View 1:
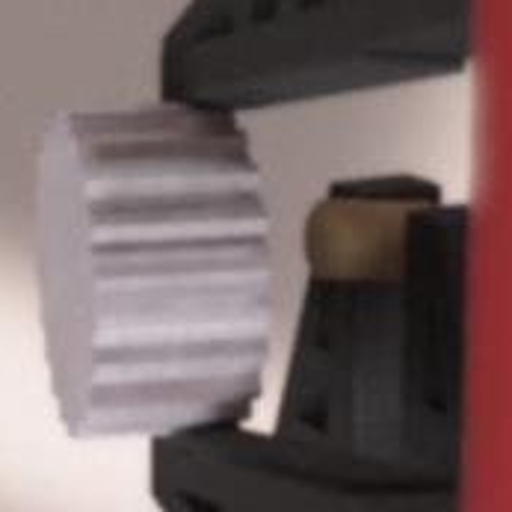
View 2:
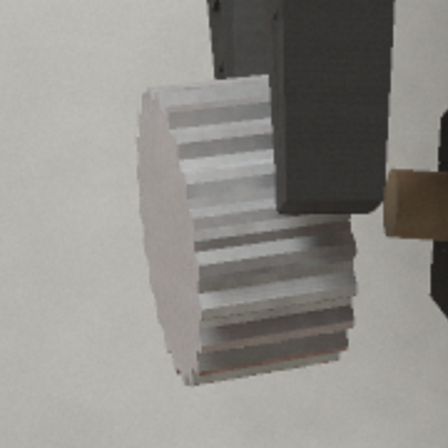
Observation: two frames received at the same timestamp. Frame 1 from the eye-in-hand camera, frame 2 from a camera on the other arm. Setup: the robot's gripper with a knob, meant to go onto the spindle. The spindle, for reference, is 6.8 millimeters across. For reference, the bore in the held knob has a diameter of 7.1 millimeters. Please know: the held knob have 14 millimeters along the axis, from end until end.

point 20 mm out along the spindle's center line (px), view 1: (108, 230)

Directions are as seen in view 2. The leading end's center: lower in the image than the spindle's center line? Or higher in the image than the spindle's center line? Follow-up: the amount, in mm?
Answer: lower, 1.8 mm

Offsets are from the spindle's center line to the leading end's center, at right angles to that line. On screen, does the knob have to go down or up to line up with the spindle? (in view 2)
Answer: Up
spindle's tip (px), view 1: (323, 238)

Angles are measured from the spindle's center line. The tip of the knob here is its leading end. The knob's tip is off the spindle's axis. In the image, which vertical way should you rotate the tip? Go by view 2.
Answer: Down

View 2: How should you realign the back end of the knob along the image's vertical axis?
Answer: Tilt it up

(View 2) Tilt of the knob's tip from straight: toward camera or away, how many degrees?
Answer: Away, 7°

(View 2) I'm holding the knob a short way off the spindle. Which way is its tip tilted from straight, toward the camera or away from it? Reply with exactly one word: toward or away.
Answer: away

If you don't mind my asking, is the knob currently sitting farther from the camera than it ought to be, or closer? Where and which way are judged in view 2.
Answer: closer

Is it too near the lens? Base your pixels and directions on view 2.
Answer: Yes
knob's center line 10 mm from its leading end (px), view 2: (206, 231)
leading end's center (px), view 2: (310, 217)
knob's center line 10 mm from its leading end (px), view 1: (107, 271)
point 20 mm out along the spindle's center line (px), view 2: (183, 189)
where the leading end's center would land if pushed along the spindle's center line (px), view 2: (395, 222)
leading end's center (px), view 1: (223, 265)
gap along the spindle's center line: 8.2 mm
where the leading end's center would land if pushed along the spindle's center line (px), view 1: (308, 267)
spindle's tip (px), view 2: (390, 203)

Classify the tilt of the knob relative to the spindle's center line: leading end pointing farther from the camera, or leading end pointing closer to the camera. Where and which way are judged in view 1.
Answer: closer

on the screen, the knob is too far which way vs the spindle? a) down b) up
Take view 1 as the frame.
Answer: a

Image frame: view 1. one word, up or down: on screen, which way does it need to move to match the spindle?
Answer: up
